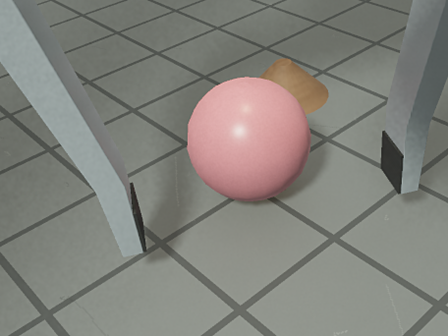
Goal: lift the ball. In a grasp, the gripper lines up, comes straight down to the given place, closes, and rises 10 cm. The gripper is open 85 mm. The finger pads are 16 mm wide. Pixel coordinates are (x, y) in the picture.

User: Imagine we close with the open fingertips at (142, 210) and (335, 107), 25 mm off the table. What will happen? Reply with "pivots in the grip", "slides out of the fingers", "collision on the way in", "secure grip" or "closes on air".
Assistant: secure grip
